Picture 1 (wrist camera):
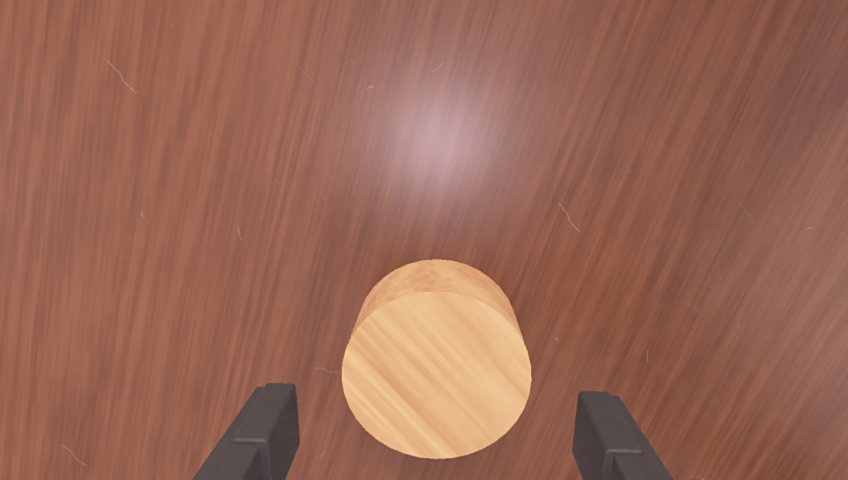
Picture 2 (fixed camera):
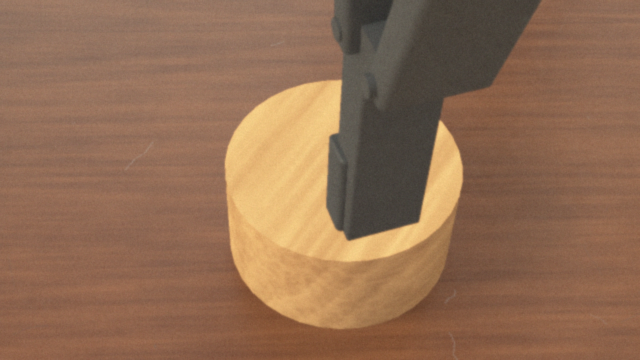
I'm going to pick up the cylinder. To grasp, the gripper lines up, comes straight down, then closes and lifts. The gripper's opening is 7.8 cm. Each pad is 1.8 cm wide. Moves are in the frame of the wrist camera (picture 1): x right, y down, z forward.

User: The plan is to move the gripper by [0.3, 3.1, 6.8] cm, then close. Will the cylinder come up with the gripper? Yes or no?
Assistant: No

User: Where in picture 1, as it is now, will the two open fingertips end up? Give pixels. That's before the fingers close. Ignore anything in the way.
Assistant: [347, 431] and [533, 436]

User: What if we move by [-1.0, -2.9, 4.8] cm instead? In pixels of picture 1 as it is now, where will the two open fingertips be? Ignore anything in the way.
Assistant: [303, 295] and [508, 299]

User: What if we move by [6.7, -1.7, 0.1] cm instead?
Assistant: [532, 353] and [810, 359]

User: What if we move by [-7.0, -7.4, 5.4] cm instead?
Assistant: [154, 177] and [352, 179]

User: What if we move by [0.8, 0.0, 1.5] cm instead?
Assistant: [334, 398] and [585, 404]

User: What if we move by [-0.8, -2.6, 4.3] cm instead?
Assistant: [306, 304] and [518, 308]

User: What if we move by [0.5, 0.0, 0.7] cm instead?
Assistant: [321, 406] and [584, 413]
